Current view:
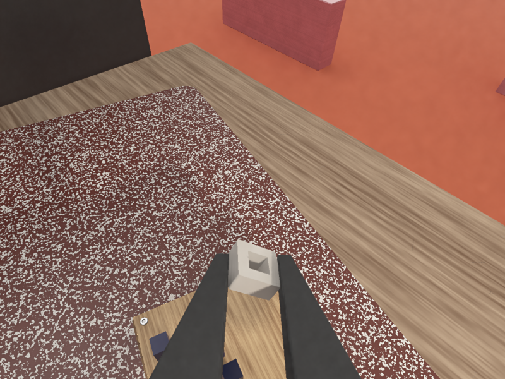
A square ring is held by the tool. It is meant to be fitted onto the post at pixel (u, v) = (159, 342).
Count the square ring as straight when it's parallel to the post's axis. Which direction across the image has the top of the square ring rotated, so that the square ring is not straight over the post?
Right

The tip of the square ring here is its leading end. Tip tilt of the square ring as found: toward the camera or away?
As found, the tip is tilted 6.3° toward the camera.

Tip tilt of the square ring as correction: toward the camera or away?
As correction, the tip should be tilted 6.3° away from the camera.

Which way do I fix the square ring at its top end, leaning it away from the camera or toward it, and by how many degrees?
Toward the camera, 6.3°

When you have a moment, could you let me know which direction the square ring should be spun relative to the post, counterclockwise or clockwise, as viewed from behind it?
Counterclockwise

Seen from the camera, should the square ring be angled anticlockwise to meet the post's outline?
Yes

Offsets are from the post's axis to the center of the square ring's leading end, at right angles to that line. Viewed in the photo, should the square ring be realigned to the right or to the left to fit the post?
Left

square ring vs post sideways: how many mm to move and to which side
40 mm, left

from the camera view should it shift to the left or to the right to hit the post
to the left

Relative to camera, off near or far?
Far

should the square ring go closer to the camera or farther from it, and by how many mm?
closer to the camera, 8 mm

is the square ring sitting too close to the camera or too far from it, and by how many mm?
too far from the camera, 8 mm
